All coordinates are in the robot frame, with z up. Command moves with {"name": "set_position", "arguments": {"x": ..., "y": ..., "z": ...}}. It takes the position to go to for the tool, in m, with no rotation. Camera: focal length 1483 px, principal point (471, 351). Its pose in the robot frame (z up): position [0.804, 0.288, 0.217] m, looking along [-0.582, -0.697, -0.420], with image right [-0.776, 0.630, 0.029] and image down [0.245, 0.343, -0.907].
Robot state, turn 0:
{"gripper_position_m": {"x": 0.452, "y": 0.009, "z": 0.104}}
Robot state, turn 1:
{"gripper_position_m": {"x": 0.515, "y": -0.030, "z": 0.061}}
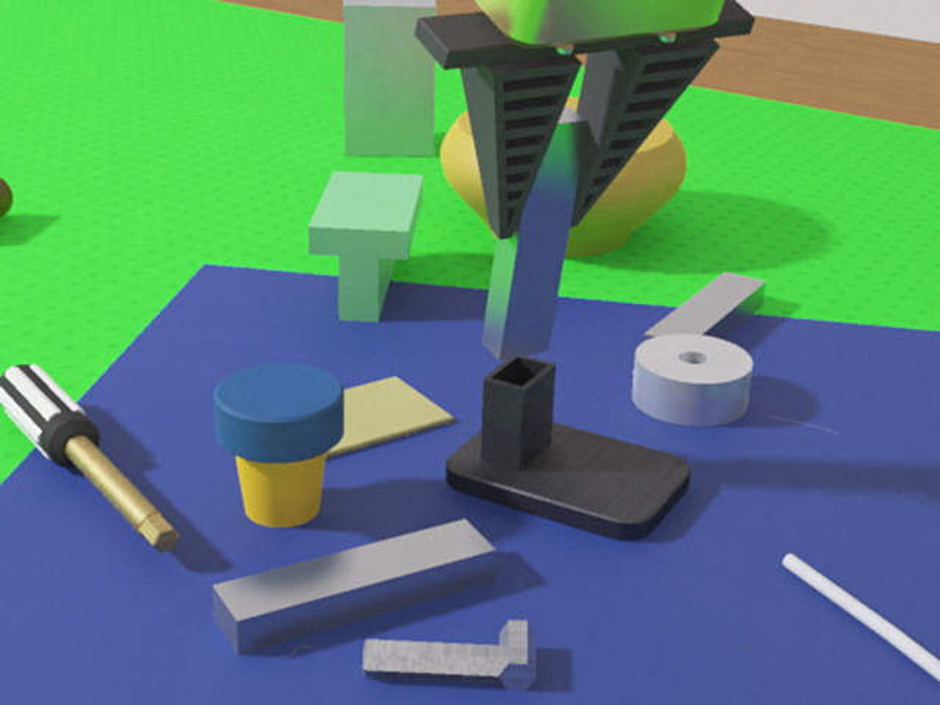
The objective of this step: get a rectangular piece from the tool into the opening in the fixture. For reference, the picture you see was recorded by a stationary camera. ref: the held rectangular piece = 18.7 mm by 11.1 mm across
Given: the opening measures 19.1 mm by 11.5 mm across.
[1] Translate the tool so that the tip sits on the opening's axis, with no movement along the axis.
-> {"name": "set_position", "arguments": {"x": 0.513, "y": -0.029, "z": 0.061}}

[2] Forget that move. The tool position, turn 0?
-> {"x": 0.452, "y": 0.009, "z": 0.104}
